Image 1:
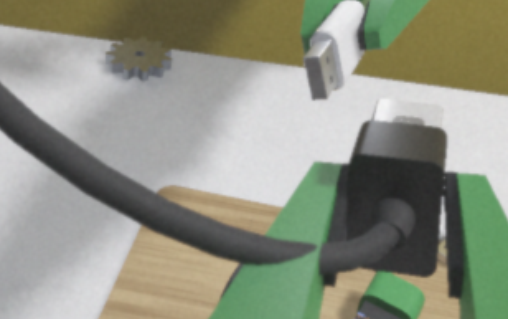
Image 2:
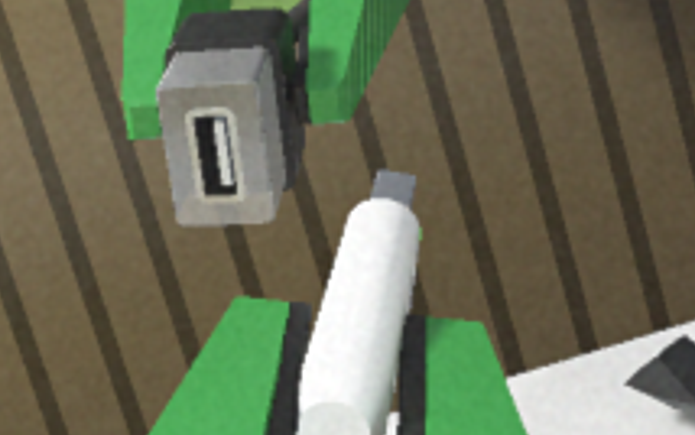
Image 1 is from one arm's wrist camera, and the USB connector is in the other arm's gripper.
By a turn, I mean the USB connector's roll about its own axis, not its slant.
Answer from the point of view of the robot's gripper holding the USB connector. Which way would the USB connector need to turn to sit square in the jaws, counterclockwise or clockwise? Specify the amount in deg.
Counterclockwise, 2 degrees
